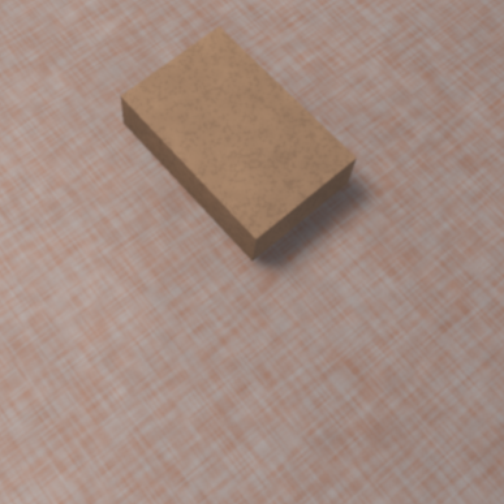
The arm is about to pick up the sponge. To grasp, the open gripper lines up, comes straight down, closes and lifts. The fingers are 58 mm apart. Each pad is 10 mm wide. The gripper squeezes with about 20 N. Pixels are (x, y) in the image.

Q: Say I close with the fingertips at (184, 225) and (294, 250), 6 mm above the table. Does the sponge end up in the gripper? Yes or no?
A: No
